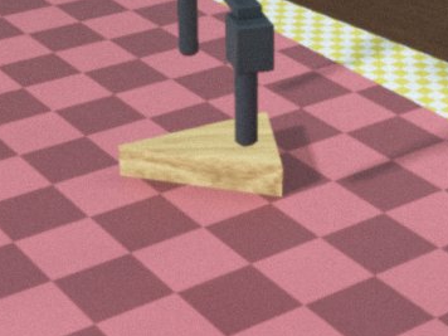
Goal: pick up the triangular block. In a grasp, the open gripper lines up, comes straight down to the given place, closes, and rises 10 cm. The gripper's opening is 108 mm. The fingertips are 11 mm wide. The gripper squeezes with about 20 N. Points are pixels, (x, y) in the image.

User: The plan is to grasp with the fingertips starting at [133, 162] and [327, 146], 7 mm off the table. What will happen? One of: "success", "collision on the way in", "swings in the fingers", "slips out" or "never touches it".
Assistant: collision on the way in
